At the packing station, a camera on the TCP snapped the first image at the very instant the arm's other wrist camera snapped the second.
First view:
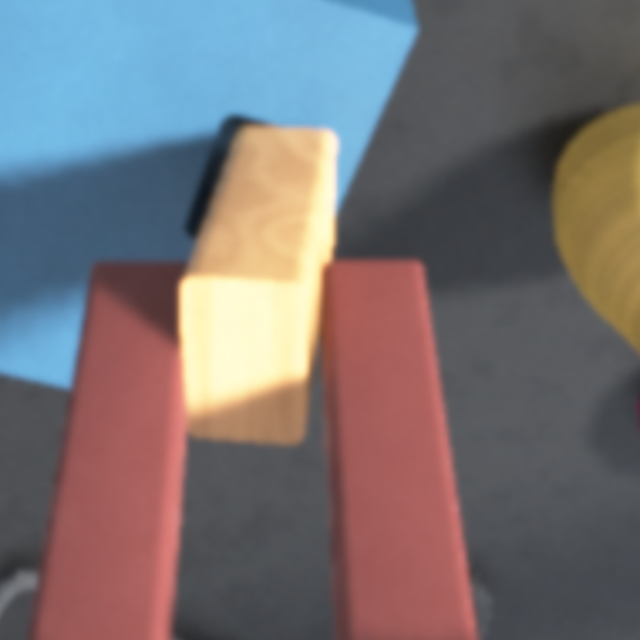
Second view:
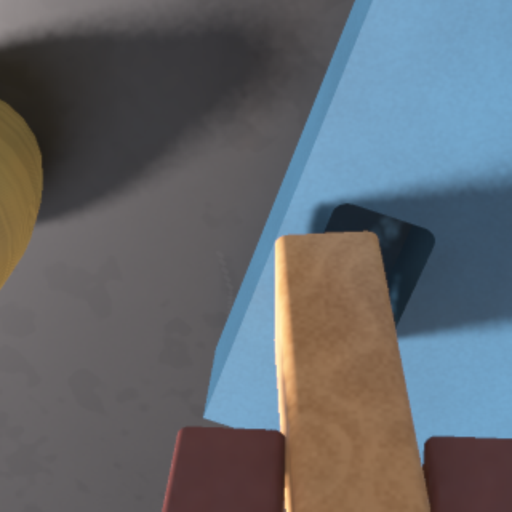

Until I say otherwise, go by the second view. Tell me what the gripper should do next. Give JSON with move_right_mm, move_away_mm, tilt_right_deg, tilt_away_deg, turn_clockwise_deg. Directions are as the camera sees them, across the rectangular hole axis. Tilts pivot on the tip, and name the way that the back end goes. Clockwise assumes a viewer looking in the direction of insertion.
{"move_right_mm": 5.1, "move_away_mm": -0.1, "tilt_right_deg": -7, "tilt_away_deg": -9, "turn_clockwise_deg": 19}
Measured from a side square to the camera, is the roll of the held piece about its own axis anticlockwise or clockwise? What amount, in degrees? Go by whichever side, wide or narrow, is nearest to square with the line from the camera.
7° clockwise
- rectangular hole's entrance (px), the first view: x=251, y=188
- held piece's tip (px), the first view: x=284, y=197
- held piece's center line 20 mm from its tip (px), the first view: x=269, y=258
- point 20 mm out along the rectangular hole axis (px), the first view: x=251, y=267
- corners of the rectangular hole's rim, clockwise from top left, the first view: x=225, y=110, x=325, y=139, x=274, y=260, x=180, y=235
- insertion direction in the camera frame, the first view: [-0.02, -0.62, 0.78]
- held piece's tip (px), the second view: x=325, y=291
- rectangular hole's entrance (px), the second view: x=360, y=281
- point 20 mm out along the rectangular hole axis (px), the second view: x=360, y=377
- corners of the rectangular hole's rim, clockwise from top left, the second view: x=337, y=199, x=440, y=233, x=381, y=358, x=283, y=326
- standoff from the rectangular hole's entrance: 0.0027 m
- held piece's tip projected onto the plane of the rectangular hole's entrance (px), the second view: x=325, y=280
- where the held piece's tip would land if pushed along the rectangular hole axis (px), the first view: x=284, y=187
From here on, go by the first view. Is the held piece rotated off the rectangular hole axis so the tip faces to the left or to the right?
right
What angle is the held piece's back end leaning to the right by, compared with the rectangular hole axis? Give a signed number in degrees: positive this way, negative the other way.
-7
